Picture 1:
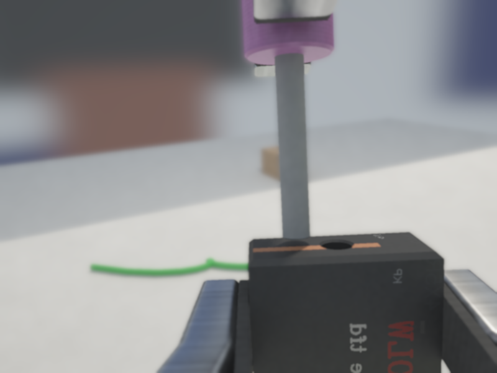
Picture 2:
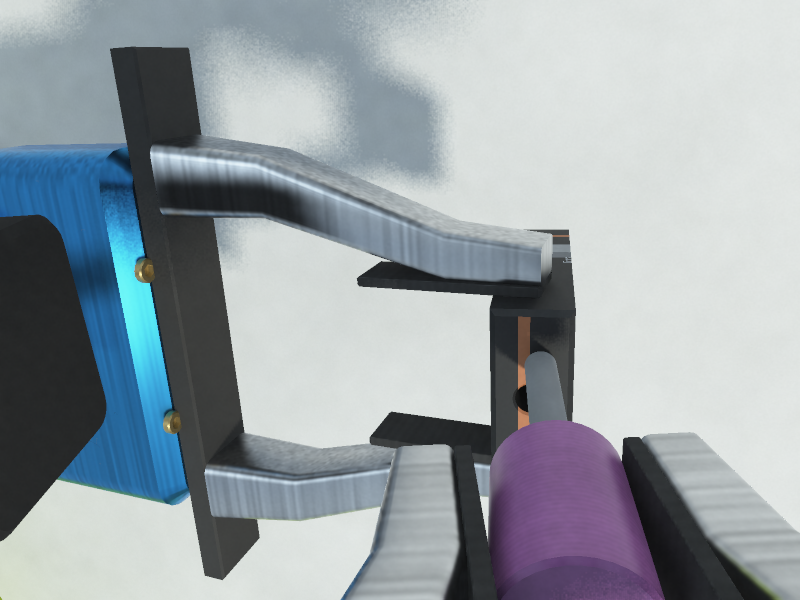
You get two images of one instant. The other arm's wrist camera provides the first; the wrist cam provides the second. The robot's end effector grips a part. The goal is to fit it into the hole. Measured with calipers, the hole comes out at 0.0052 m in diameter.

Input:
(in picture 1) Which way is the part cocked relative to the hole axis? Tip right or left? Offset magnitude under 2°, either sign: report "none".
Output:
none
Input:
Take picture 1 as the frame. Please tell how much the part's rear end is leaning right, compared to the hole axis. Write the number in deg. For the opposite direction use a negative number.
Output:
-1
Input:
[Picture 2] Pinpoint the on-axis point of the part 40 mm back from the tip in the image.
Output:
(562, 527)
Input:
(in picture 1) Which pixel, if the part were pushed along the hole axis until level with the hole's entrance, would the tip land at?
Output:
(296, 243)
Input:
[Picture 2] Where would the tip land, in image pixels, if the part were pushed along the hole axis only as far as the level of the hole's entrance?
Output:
(540, 362)
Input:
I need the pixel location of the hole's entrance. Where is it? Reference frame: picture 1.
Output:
(336, 244)
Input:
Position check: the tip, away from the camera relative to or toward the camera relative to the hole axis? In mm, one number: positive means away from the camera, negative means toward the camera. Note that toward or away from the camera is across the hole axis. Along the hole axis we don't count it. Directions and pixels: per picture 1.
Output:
0
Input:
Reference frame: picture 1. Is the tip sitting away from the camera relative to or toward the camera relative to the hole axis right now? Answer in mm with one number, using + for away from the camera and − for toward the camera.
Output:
0
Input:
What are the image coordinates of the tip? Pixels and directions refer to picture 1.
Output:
(296, 237)
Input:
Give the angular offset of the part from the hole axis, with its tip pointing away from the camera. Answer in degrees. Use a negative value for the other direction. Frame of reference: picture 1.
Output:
-4
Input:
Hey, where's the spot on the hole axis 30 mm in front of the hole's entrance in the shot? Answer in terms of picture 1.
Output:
(333, 63)
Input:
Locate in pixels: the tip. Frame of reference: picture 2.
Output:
(540, 365)
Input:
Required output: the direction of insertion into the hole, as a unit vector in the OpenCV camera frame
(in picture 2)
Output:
[0.21, -0.32, 0.92]
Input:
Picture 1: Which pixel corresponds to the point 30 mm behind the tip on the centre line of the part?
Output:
(289, 61)
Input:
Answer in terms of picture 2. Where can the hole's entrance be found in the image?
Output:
(531, 399)
